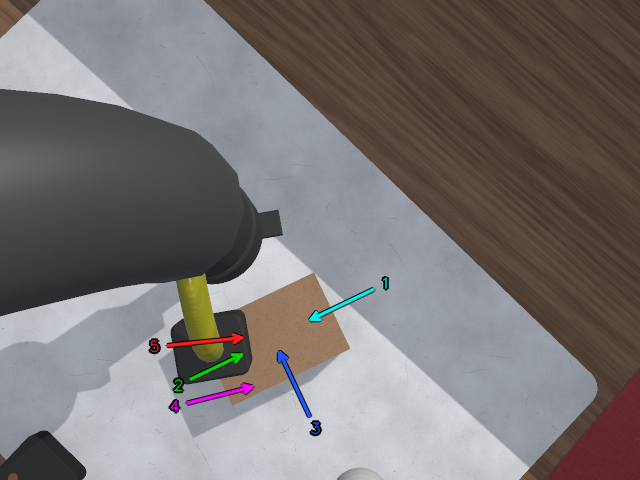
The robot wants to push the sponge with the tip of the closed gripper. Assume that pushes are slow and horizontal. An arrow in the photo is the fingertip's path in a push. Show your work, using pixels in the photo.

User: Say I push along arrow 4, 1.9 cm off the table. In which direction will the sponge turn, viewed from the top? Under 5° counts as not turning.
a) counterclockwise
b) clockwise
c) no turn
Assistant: Center of mass: (274, 337)
Path: (187, 403) to (251, 386)
Looking along the push, its line passes 3.1 cm right of the center of mass.
Pushing on the right turns it counterclockwise.
Answer: a
